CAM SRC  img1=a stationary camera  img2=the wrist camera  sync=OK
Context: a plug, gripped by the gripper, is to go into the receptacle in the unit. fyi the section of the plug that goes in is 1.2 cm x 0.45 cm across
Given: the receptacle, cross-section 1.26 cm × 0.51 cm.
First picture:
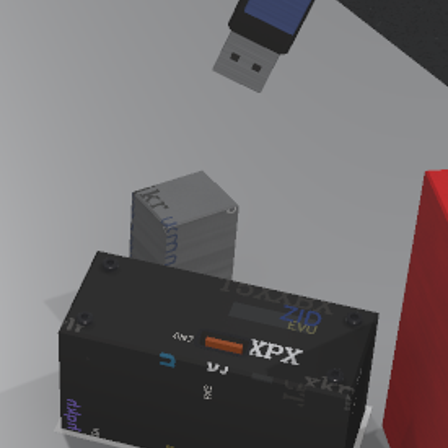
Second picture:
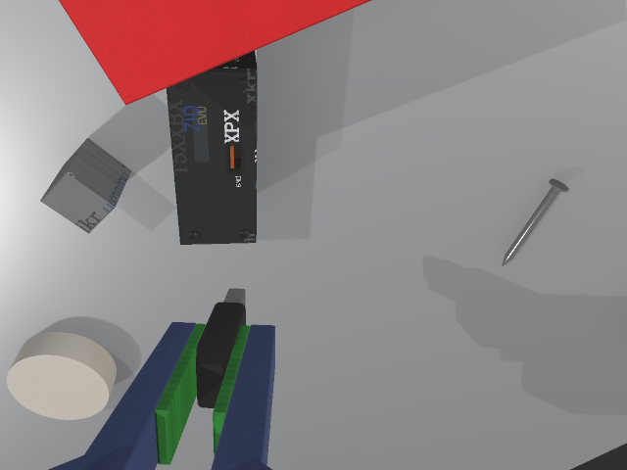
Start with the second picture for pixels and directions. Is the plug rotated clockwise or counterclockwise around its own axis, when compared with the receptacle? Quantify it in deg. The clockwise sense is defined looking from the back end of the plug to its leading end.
counterclockwise, 1°
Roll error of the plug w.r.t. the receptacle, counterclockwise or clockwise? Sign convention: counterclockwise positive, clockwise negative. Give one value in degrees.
1
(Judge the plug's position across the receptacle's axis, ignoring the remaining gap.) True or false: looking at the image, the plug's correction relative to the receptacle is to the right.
True
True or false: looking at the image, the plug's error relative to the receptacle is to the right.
False
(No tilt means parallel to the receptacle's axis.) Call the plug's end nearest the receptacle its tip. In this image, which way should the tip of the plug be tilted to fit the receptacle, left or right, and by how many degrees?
Left, 9 degrees
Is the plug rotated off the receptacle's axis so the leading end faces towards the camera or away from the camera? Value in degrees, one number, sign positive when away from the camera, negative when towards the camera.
19
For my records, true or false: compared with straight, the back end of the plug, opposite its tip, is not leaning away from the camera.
True
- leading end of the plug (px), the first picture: x=237, y=77
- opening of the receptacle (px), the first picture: x=223, y=342
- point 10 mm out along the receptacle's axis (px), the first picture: x=225, y=315
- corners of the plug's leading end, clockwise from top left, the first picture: x=216, y=61, x=263, y=84, x=259, y=94, x=211, y=70
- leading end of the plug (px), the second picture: x=237, y=308
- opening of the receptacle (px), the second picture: x=234, y=158
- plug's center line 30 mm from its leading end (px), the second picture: x=218, y=363
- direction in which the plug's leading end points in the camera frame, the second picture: [0.03, -0.30, 0.95]
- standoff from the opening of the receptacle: 8.44 cm
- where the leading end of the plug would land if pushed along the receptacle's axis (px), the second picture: x=232, y=159
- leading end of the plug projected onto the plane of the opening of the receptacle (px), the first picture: x=222, y=340
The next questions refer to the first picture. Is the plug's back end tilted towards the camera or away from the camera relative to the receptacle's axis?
away
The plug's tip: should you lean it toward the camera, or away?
away
